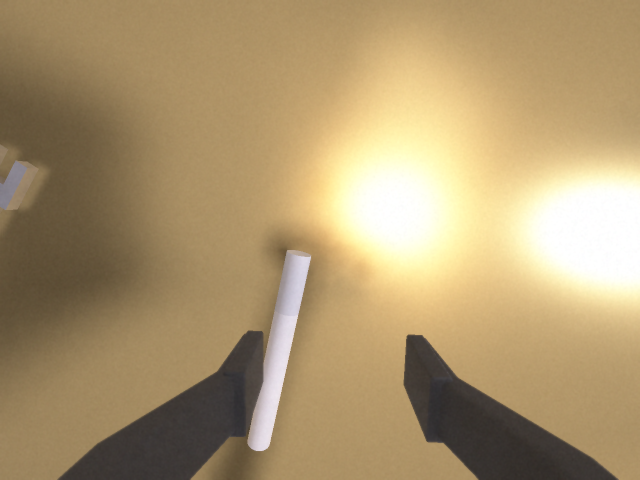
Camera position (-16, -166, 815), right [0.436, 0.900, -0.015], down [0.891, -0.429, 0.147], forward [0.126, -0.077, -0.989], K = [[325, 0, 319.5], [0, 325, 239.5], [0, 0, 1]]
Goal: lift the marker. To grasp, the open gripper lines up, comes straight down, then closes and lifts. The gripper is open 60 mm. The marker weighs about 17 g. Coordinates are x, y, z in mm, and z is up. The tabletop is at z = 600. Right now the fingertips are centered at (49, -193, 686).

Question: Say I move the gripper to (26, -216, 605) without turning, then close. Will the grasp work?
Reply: Yes.

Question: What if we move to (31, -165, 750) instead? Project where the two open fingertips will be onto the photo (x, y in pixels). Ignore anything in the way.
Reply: (286, 385) and (563, 393)
